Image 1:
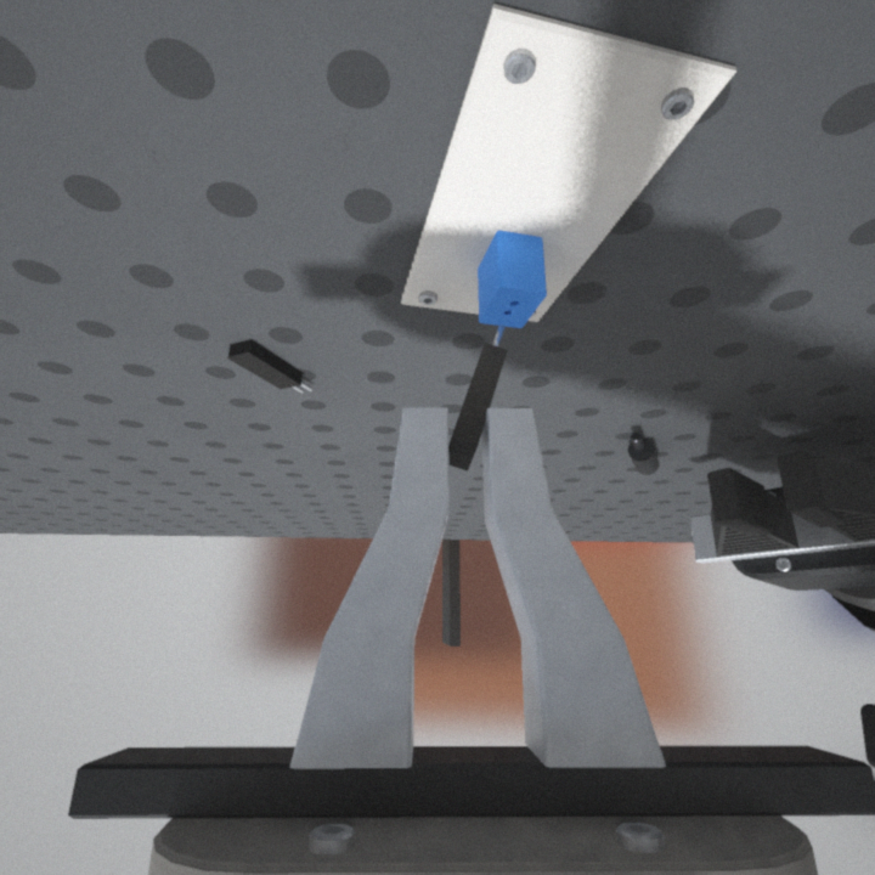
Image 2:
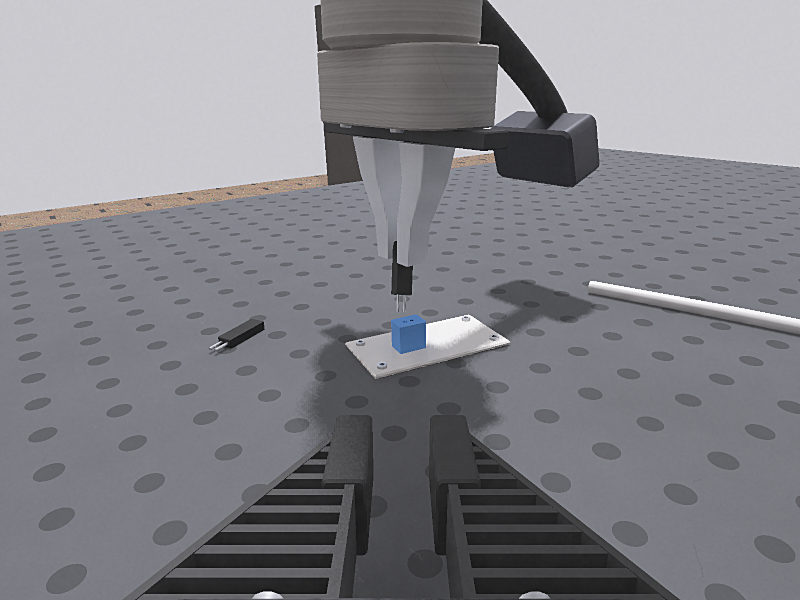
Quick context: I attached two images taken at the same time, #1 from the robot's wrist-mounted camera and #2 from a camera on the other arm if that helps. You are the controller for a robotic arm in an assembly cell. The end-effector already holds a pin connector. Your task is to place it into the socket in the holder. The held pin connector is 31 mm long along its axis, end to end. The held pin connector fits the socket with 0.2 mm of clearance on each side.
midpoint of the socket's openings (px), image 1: [511, 308]
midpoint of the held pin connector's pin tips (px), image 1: [499, 334]
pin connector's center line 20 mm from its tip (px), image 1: [475, 407]
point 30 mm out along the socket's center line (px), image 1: [518, 453]
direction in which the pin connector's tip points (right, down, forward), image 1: [0.29, -0.76, 0.59]
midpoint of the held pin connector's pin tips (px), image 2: [400, 312]
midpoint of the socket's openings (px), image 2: [408, 320]
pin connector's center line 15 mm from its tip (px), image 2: [402, 278]
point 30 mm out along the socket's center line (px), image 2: [407, 256]
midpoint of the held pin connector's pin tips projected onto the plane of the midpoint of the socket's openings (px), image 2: [401, 320]
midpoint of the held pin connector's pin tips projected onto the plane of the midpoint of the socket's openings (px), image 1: [499, 315]

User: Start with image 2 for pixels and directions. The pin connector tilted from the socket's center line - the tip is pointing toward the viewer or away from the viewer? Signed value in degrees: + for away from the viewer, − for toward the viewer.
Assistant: -24

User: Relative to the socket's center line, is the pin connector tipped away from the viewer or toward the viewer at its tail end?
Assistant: away

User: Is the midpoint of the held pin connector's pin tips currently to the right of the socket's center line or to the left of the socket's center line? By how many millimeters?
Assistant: left, 3 mm

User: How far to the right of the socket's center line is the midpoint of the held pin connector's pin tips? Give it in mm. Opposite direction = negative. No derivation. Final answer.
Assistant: -3

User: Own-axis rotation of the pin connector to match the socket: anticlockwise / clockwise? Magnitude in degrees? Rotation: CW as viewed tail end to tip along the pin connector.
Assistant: clockwise, 7°

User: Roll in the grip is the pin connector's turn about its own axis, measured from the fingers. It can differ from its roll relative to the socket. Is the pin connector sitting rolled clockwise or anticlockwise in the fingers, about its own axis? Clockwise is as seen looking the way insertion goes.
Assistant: clockwise

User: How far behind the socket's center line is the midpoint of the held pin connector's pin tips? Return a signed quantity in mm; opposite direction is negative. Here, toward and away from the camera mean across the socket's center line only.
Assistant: 0
